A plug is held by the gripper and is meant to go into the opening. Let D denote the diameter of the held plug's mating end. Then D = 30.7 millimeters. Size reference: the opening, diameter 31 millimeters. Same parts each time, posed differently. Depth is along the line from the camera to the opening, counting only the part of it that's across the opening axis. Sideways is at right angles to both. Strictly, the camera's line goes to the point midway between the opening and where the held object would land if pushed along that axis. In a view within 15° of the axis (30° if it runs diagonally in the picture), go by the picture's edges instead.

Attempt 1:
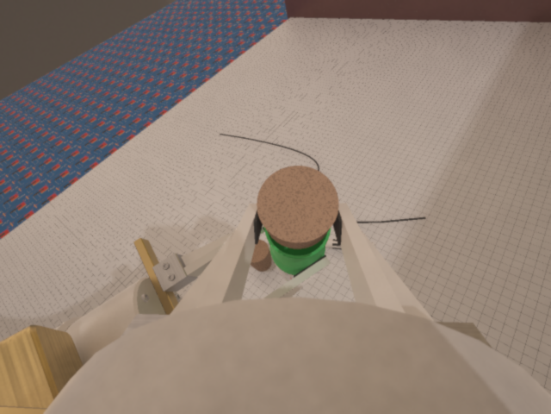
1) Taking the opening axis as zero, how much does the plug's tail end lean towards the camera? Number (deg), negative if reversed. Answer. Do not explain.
0
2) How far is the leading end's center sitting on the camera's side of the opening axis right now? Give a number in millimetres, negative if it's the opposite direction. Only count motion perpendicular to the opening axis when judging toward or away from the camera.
0
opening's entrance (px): (297, 225)
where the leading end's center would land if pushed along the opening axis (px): (297, 225)
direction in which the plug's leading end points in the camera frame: [0.07, 0.33, 0.94]

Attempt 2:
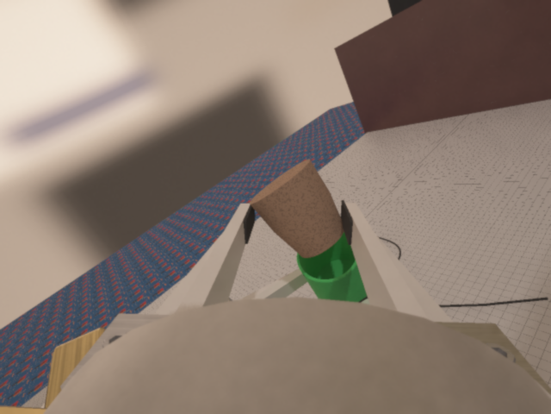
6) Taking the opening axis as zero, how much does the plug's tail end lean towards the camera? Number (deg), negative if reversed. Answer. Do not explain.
-31
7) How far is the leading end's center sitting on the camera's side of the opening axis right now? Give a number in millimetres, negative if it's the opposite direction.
+7
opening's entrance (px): (327, 252)
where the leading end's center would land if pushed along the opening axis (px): (332, 262)
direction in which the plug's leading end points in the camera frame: [0.59, 0.79, 0.18]

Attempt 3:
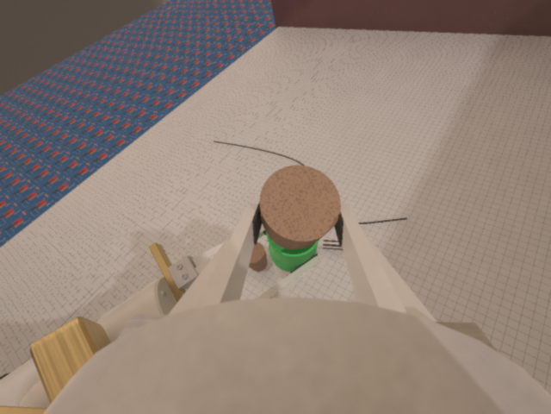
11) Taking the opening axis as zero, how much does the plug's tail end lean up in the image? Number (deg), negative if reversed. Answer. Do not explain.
+1
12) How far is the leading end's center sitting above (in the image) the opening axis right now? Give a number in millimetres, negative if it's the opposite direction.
-6
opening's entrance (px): (293, 229)
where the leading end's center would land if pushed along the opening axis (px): (290, 239)
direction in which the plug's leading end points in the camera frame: [-0.07, 0.35, 0.93]

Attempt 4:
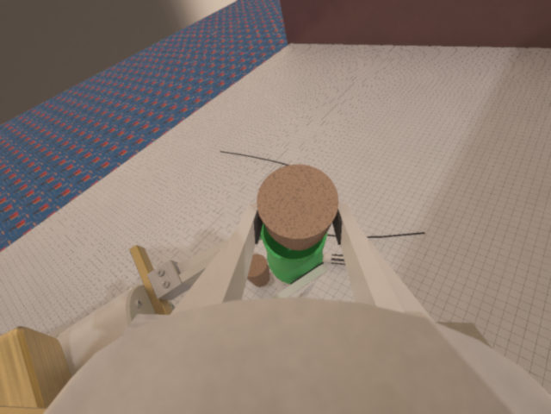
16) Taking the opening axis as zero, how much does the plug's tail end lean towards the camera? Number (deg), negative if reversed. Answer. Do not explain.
0
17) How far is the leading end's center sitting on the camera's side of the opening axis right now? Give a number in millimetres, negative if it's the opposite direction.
-1
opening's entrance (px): (293, 228)
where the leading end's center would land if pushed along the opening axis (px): (297, 227)
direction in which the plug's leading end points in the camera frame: [0.08, 0.39, 0.92]

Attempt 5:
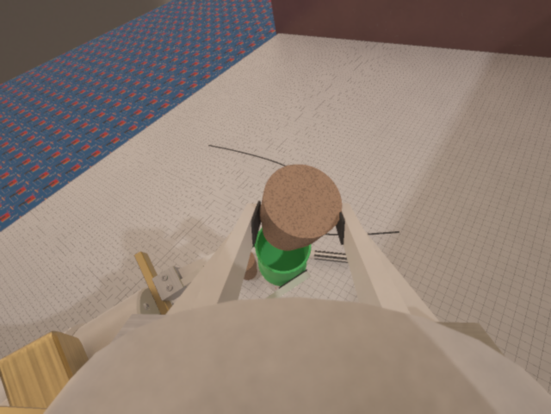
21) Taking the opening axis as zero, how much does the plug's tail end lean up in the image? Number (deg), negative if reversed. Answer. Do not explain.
+4
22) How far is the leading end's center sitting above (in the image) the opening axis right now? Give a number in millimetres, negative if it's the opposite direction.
+2
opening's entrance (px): (283, 244)
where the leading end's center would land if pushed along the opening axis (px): (284, 240)
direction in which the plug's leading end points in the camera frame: [-0.18, 0.40, 0.90]

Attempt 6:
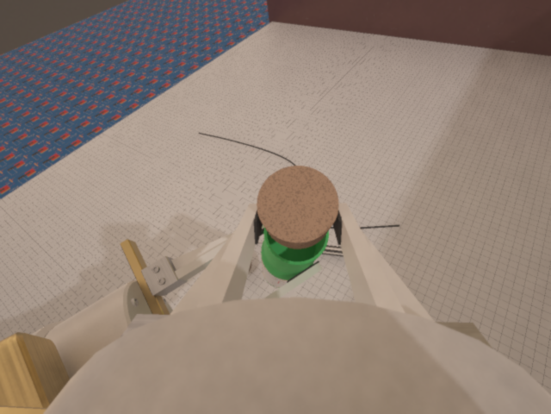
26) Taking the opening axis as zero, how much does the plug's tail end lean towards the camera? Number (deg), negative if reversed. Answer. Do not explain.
+3
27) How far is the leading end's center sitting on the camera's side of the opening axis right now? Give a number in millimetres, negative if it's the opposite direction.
-2
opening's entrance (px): (296, 231)
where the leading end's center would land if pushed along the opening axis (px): (296, 227)
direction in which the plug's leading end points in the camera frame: [0.07, 0.33, 0.94]
